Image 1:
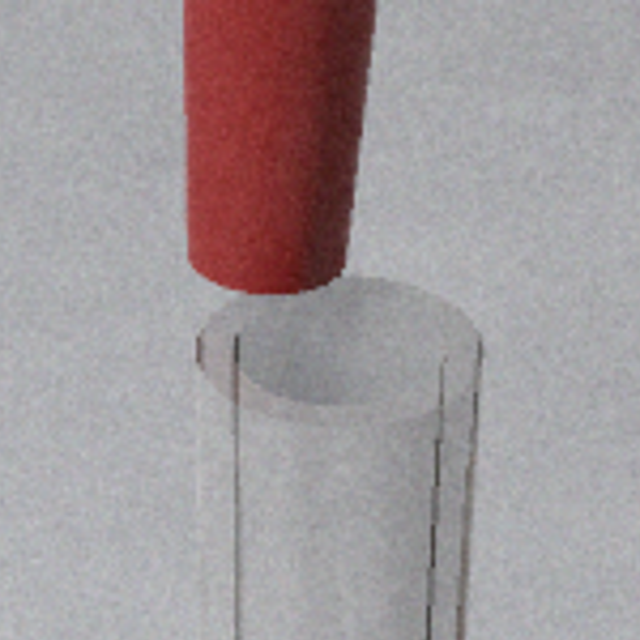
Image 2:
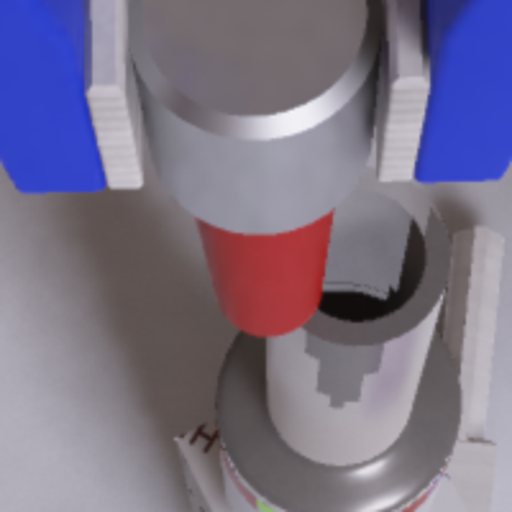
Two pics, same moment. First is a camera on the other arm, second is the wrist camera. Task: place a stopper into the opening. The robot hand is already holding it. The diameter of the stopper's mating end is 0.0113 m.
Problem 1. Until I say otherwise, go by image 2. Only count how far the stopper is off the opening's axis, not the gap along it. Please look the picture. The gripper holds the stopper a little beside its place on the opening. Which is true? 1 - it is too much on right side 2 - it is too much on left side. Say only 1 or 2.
2
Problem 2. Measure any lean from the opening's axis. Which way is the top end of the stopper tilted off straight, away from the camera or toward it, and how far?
Away from the camera, 2 degrees
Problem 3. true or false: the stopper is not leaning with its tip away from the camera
true
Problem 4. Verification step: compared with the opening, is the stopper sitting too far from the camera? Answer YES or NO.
NO
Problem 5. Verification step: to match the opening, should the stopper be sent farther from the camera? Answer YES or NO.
YES
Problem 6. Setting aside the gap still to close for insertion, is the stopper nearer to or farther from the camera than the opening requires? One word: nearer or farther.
nearer
